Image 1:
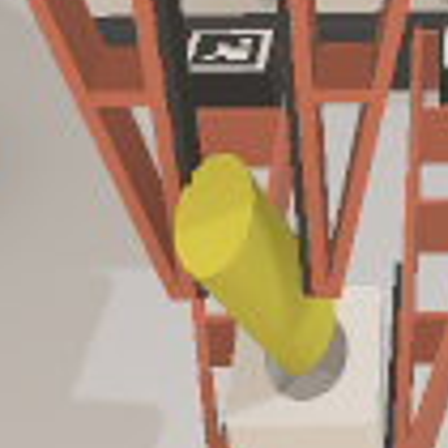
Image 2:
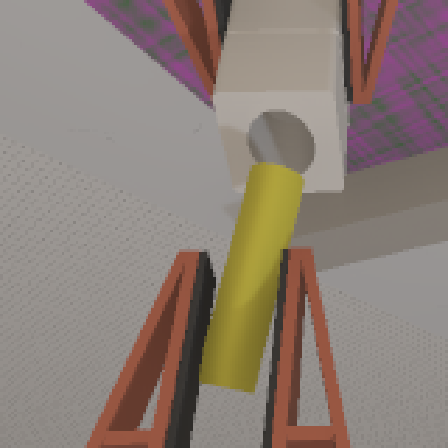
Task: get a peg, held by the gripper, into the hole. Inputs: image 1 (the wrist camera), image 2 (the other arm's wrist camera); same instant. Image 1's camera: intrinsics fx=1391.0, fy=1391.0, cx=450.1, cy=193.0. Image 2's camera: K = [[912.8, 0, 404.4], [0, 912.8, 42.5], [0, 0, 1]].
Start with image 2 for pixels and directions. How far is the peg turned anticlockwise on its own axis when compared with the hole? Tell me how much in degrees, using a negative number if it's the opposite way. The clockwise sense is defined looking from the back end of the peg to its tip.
-9

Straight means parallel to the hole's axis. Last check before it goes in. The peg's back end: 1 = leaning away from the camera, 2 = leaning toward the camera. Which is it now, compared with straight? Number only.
1

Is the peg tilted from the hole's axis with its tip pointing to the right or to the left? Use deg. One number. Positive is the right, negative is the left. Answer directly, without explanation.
7

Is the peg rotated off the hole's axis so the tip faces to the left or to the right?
right

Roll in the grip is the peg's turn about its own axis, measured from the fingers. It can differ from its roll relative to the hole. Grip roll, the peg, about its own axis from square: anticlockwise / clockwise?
clockwise
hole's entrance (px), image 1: (306, 352)
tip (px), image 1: (302, 319)
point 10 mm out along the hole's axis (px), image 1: (299, 292)
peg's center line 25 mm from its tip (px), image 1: (229, 232)
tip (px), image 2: (277, 175)
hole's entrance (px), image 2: (281, 145)
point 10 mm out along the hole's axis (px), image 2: (274, 198)
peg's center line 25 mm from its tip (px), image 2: (233, 352)
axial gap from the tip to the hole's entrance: 5.7 mm
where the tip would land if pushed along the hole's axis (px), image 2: (281, 145)
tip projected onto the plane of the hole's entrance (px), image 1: (306, 353)

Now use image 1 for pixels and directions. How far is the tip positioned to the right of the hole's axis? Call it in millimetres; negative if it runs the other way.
0.0

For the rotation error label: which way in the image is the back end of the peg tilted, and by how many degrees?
Left, 15°

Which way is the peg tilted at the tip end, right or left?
Right
